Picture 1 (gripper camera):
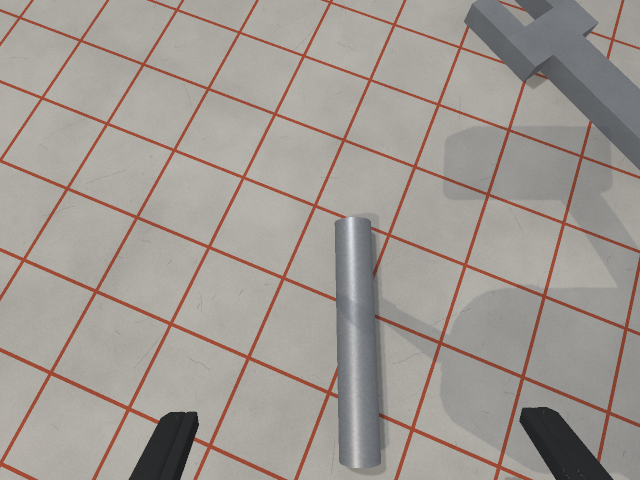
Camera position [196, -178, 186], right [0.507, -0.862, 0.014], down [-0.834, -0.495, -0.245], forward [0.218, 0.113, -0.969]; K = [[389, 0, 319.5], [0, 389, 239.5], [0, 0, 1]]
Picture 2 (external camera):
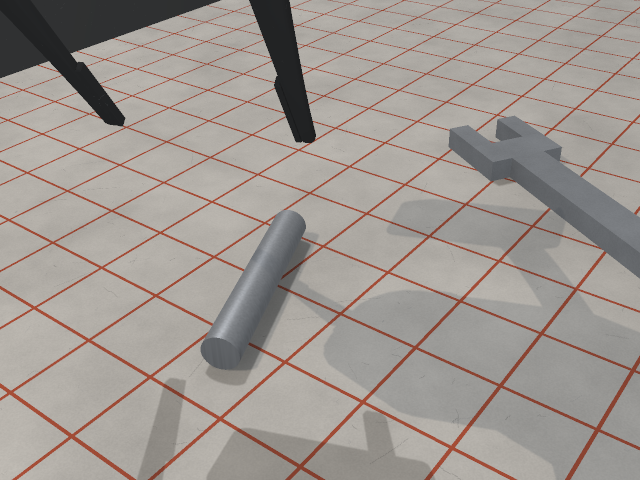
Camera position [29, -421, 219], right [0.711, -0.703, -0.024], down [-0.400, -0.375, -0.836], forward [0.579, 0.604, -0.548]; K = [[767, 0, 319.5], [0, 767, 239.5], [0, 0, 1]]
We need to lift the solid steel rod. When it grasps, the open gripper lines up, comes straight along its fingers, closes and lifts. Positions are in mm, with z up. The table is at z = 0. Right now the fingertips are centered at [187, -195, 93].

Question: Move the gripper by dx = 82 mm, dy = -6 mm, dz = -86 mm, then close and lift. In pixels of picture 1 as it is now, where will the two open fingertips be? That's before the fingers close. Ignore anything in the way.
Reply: [358, 227] and [506, 227]

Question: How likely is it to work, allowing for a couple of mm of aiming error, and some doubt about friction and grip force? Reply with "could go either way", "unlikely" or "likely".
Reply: unlikely

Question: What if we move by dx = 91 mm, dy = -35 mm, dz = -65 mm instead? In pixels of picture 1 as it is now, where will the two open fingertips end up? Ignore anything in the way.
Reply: [436, 230] and [603, 230]

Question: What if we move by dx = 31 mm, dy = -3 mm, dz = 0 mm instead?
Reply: [286, 300] and [583, 298]
